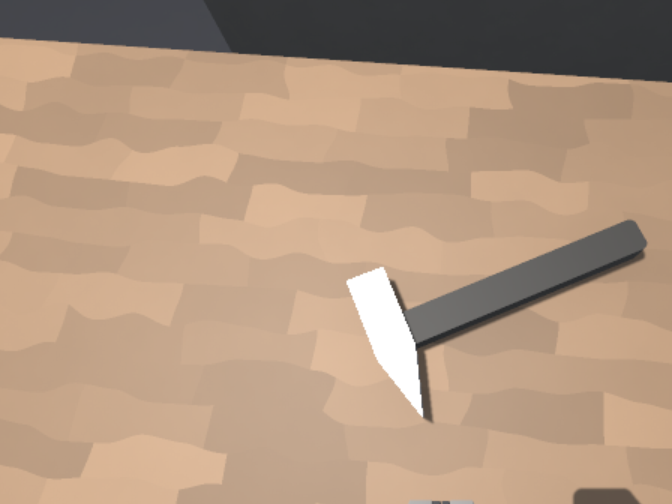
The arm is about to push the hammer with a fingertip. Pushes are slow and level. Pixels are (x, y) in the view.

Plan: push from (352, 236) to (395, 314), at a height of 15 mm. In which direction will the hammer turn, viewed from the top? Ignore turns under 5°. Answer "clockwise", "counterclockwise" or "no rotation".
no rotation
